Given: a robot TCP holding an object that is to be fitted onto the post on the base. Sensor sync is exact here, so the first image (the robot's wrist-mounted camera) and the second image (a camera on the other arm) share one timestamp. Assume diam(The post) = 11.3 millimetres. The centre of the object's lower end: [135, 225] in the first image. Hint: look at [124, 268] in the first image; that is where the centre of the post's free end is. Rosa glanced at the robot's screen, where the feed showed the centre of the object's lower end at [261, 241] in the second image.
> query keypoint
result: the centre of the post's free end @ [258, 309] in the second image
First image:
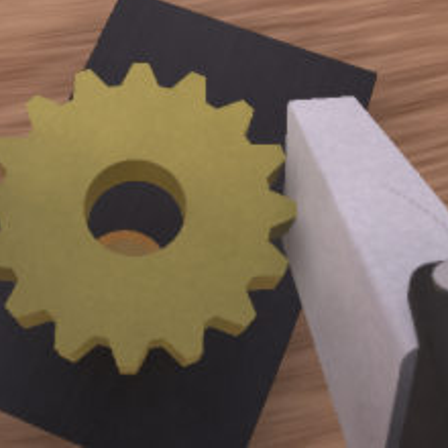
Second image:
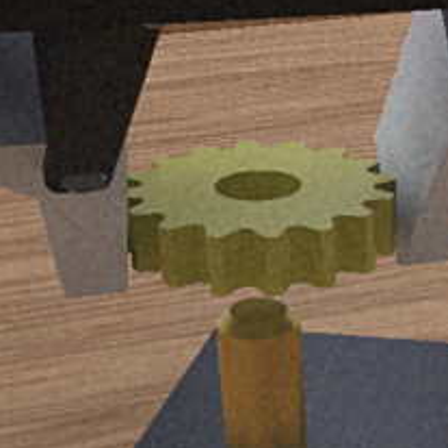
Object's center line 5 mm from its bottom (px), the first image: [135, 214]
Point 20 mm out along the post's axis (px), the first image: [120, 229]
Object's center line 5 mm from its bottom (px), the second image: [259, 205]
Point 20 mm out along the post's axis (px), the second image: [248, 167]
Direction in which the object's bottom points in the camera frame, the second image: [-0.03, 0.87, 0.49]
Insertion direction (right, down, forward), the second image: [-0.03, 0.87, 0.49]
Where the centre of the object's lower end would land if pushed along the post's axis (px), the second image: [265, 297]
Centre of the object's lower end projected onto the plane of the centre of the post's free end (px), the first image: [135, 241]
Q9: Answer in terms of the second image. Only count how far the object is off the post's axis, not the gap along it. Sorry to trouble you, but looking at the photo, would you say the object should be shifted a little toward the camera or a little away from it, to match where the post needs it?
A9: toward
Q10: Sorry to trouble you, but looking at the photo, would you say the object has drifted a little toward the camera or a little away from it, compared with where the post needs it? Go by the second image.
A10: away
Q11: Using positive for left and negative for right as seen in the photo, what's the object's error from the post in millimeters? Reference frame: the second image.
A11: -1.1 mm
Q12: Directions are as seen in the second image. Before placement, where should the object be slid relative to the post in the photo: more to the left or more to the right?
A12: It should be slid more to the left.
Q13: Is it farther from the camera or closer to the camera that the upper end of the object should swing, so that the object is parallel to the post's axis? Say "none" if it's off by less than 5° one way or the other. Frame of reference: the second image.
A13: none
